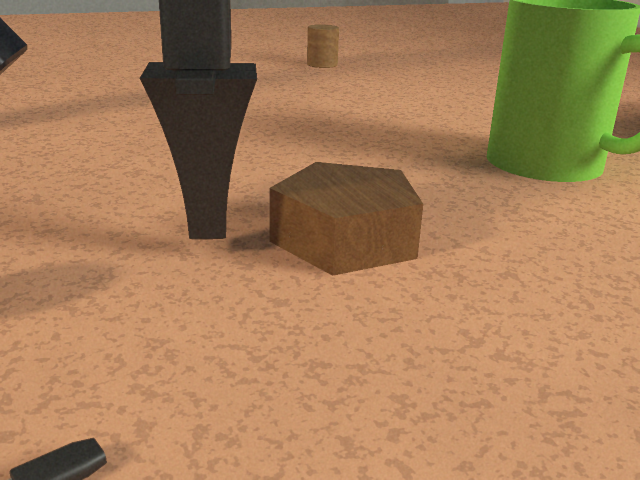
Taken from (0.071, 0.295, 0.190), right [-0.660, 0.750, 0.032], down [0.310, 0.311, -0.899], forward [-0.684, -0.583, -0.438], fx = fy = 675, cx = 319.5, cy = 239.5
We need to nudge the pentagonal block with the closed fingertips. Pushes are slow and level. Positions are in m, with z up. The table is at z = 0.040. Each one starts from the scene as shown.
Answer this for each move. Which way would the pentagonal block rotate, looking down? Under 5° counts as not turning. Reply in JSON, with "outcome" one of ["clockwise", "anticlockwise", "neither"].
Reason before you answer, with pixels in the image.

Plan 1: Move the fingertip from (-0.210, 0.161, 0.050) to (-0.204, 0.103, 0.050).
Center of mass: (347, 213)
Path: (482, 234) to (381, 204)
Looking along the push, its line passes 0.031 m right of the center of mass.
Pushing on the right turns it counterclockwise.
Answer: {"outcome": "anticlockwise"}

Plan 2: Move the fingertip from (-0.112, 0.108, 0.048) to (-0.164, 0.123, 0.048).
Center of mass: (347, 213)
Path: (264, 269) to (364, 243)
Looking along the push, its line passes 0.021 m right of the center of mass.
Pushing on the right turns it counterclockwise.
Answer: {"outcome": "anticlockwise"}

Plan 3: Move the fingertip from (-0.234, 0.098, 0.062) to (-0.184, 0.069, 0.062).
Center of mass: (347, 213)
Path: (406, 168) to (309, 177)
Looking along the push, its line passes 0.035 m right of the center of mass.
Pushing on the right turns it counterclockwise.
Answer: {"outcome": "anticlockwise"}

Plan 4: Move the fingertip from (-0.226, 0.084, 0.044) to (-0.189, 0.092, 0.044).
Center of mass: (347, 213)
Path: (377, 194) to (347, 216)
Looking along the push, its line passes 0.009 m right of the center of mass.
Pushing on the right turns it counterclockwise.
Answer: {"outcome": "anticlockwise"}

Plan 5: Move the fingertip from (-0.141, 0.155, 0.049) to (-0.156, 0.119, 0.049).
Center of mass: (347, 213)
Path: (390, 282) to (348, 244)
Looking along the push, its line passes 0.010 m left of the center of mass.
Pushing on the left turns it clockwise.
Answer: {"outcome": "clockwise"}
